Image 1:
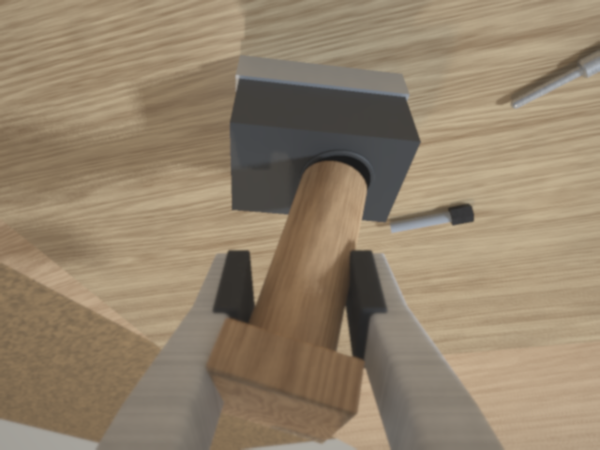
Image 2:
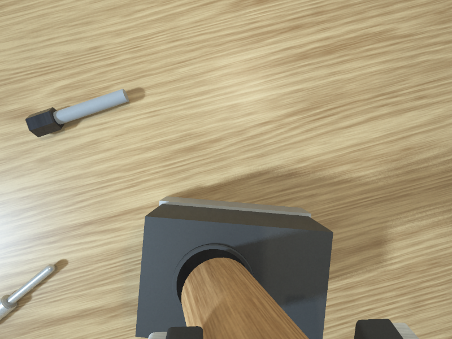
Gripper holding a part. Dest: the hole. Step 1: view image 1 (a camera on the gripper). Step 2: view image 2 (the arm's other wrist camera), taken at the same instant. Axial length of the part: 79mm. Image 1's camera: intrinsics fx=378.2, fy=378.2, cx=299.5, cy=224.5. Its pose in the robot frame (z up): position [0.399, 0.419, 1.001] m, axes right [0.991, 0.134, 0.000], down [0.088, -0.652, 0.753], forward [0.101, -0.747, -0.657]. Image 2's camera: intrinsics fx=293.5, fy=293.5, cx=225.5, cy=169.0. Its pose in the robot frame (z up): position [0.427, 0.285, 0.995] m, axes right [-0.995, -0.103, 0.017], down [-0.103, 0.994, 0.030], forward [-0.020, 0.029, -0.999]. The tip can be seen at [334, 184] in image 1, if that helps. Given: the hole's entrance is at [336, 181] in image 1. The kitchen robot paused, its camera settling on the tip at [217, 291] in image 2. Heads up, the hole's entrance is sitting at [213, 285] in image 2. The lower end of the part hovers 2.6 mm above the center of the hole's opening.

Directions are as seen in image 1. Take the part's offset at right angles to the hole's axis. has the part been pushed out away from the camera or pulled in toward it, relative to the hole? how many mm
pulled in toward the camera, 1 mm
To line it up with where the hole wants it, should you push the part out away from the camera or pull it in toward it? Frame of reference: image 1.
Push out
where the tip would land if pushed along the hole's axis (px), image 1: [333, 179]
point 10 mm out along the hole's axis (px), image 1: [338, 201]
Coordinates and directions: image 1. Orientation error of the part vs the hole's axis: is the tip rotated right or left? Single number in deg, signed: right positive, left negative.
+14
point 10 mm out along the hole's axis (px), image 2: [212, 299]
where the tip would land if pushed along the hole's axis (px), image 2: [217, 288]
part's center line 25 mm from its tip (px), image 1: [320, 235]
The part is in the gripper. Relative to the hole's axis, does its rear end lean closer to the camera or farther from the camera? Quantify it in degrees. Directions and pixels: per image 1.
2° closer
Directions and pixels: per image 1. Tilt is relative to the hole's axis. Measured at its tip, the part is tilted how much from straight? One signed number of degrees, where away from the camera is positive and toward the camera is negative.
+2°
